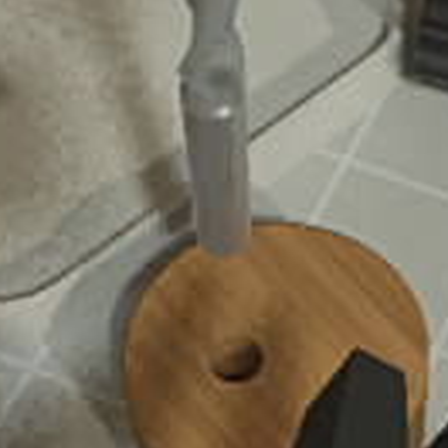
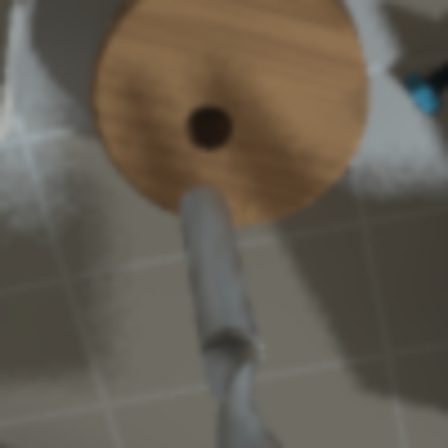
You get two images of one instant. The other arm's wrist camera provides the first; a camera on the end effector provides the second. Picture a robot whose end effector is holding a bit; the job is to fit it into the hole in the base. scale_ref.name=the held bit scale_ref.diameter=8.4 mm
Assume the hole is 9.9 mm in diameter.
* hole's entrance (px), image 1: (236,358)
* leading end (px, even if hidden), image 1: (223,234)
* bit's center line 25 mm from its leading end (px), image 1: (217,158)
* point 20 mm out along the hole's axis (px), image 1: (228,299)
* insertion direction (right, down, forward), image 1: [-0.03, 0.55, 0.83]
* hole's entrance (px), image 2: (208,128)
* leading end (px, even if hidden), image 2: (203,205)
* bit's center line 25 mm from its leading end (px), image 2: (217,282)
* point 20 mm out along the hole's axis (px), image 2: (203,162)
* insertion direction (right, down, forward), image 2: [0.00, -0.53, 0.85]
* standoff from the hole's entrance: 0.041 m
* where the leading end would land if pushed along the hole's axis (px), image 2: (215,129)
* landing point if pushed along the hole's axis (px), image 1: (241,363)
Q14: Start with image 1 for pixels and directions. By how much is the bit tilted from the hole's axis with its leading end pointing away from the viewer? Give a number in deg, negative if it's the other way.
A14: 10
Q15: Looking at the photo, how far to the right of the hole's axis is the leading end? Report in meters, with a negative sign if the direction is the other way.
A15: 0.001
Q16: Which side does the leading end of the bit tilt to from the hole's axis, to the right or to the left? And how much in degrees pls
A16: 2° left
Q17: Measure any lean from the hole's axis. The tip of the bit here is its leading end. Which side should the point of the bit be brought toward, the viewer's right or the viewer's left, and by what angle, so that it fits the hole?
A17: The viewer's right, 2°
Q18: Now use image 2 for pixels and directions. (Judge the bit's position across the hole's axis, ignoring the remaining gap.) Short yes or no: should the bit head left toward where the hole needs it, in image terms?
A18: Yes
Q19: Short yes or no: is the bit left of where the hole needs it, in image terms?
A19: No
